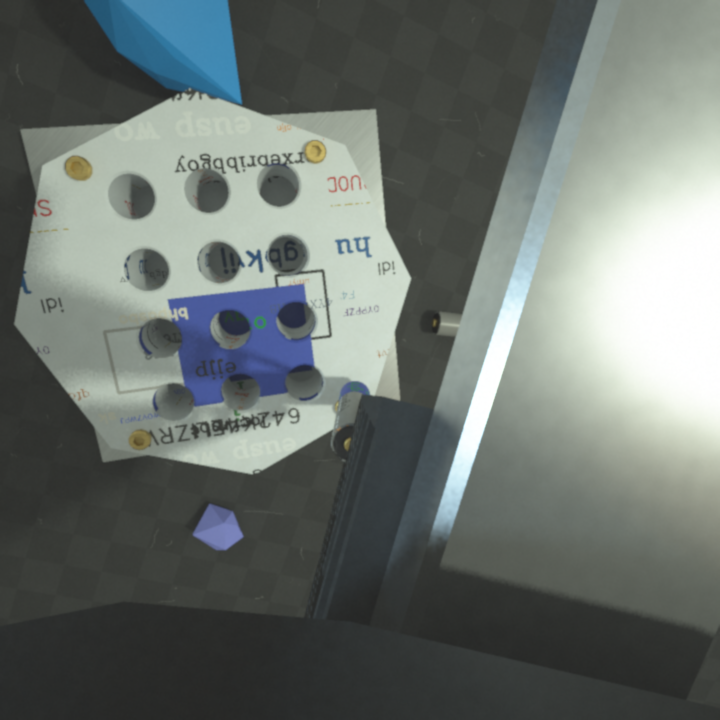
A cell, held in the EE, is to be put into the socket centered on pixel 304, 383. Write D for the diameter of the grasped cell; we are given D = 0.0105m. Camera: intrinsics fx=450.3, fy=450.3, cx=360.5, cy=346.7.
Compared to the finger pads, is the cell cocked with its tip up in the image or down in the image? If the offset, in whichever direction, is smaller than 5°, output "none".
none
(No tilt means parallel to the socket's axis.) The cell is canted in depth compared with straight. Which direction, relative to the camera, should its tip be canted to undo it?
Toward the camera
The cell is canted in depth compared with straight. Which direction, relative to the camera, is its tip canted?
Away from the camera
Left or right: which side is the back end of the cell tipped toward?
Left
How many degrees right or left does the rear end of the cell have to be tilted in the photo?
9° right.
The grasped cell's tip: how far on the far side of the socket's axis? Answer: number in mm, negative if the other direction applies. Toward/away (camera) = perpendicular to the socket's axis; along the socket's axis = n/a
8.6
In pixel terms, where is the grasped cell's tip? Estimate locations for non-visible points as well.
[355, 395]
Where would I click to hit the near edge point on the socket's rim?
[297, 366]
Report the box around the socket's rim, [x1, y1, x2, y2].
[285, 365, 323, 401]
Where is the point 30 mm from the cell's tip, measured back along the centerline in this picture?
[353, 424]
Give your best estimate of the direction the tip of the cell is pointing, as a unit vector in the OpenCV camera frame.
[0.00, -0.17, 0.99]
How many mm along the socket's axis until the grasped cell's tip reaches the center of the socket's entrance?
5.8 mm
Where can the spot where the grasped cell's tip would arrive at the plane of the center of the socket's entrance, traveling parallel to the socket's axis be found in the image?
[352, 390]
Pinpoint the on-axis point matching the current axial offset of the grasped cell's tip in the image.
[305, 388]
